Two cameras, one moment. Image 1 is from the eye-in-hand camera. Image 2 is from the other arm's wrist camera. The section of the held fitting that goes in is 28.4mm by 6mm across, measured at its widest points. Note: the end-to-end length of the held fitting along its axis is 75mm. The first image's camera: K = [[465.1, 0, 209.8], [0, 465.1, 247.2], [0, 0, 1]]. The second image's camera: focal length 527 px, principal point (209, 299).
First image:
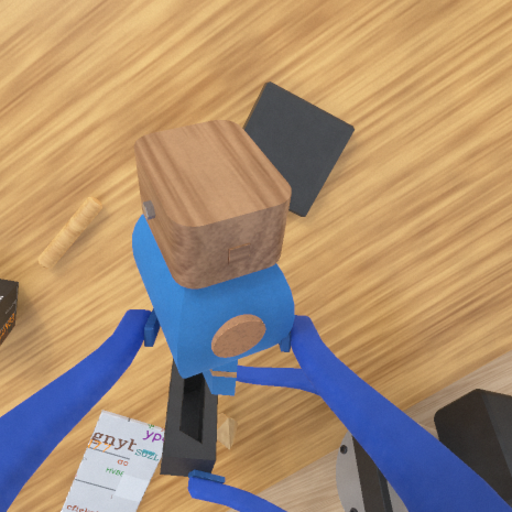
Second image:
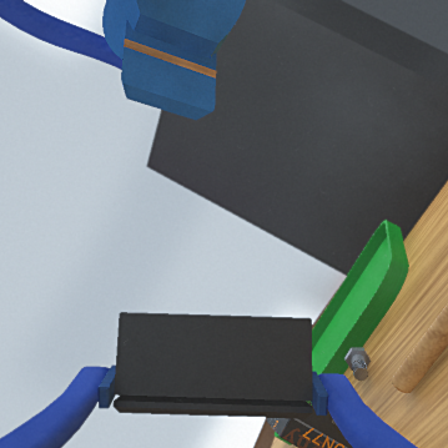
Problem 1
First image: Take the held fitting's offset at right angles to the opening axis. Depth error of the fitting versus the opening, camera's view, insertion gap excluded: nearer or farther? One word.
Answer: nearer
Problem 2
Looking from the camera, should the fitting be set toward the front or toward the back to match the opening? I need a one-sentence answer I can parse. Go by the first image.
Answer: It should be set toward the back.
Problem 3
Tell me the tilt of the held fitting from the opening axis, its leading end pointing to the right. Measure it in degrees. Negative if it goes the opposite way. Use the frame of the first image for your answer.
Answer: 7
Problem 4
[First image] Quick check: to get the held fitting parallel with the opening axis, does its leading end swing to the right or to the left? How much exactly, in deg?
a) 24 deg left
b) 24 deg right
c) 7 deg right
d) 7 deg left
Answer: d
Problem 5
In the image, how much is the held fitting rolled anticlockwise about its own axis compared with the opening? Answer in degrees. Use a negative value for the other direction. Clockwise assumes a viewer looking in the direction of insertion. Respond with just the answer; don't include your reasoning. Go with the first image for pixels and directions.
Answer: 24
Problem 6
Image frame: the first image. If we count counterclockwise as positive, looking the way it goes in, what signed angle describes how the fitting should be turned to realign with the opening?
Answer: -24°
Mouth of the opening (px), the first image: (193, 402)
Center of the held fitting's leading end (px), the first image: (207, 361)
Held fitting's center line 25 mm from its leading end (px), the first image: (207, 315)
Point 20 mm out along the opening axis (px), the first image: (198, 380)
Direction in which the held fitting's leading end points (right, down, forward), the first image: [-0.01, 0.69, 0.72]
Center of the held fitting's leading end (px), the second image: (165, 104)
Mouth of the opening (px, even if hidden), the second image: (215, 321)
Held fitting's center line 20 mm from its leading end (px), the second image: (169, 48)
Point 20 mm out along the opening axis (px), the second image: (217, 248)
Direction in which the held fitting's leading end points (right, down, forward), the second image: [-0.03, 0.95, -0.32]
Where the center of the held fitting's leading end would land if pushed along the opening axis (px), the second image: (154, 320)
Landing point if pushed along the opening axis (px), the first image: (188, 439)
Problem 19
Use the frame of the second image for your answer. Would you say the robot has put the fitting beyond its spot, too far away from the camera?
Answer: Yes
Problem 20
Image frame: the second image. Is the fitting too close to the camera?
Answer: No.
